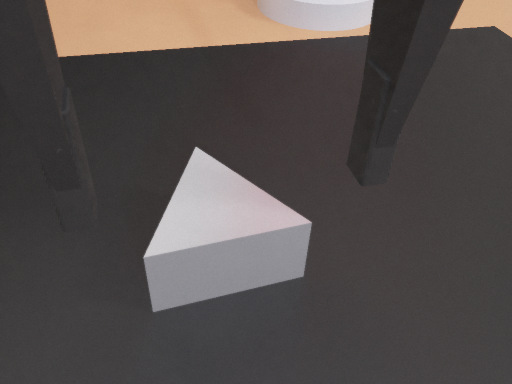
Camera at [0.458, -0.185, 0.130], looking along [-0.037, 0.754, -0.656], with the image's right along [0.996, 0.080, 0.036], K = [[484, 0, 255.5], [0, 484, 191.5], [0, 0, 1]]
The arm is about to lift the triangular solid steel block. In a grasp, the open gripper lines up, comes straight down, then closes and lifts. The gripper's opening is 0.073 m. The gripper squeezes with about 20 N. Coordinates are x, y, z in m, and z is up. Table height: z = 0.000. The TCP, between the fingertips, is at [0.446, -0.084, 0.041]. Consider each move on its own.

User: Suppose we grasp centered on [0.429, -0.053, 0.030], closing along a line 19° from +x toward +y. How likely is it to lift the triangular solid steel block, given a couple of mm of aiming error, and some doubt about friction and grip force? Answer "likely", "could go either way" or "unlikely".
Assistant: unlikely

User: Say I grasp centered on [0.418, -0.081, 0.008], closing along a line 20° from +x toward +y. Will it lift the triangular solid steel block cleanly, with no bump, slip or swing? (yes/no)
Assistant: no

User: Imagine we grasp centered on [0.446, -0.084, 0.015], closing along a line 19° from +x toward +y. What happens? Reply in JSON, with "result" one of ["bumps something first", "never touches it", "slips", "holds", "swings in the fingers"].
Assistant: {"result": "holds"}
